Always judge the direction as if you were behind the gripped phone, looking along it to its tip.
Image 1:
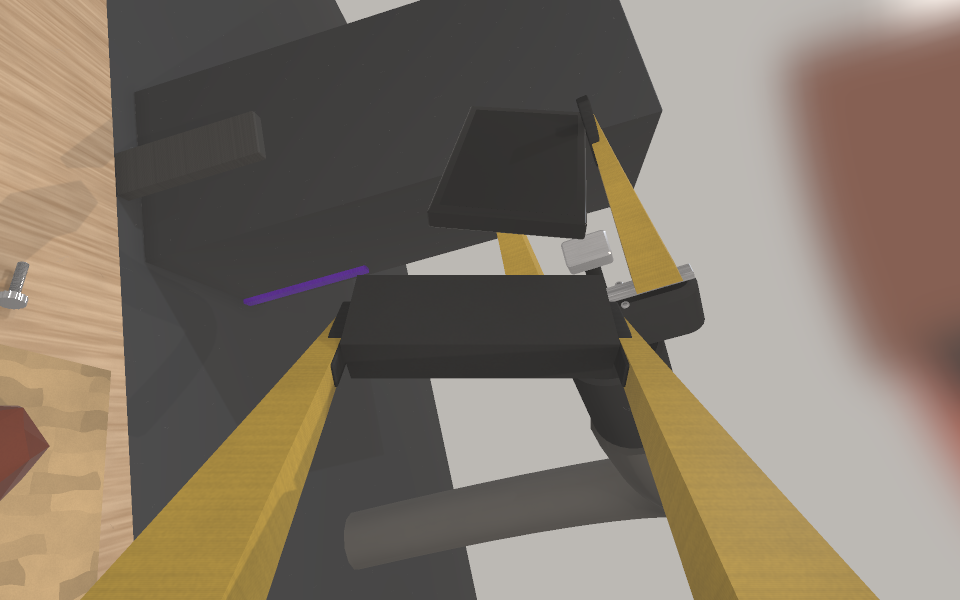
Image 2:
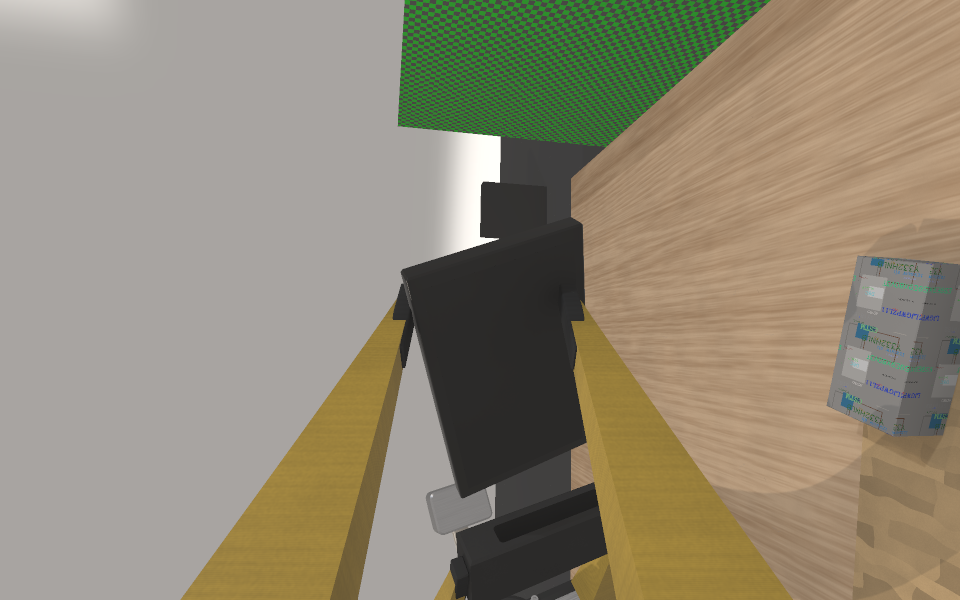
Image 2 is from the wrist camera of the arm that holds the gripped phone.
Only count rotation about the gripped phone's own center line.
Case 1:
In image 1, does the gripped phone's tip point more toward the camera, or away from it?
Toward
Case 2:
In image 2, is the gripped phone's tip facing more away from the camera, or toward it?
Away
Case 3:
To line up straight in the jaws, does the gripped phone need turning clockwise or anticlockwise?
Clockwise
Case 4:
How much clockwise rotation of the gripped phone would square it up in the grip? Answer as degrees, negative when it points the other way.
23.6
